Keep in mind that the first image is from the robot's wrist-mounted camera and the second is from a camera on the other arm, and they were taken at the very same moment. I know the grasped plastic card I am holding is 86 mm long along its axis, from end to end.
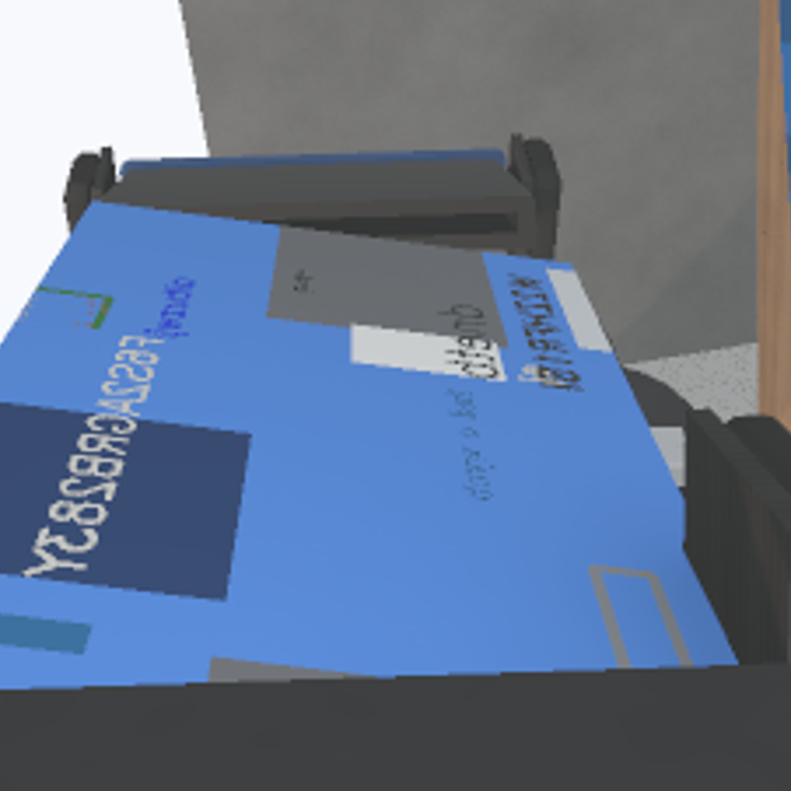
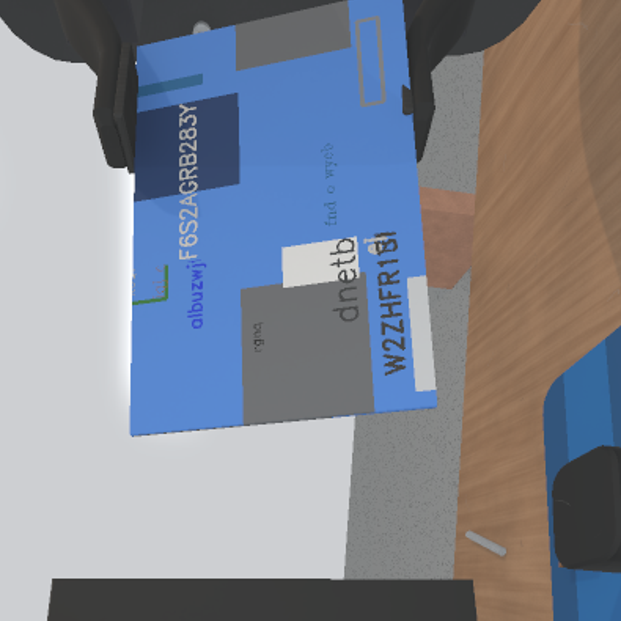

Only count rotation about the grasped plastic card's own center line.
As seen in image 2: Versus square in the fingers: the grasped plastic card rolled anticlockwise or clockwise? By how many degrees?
9° anticlockwise

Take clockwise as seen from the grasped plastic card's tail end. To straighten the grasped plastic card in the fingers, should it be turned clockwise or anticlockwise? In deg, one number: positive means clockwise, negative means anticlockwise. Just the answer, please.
-9

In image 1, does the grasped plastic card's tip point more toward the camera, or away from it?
away
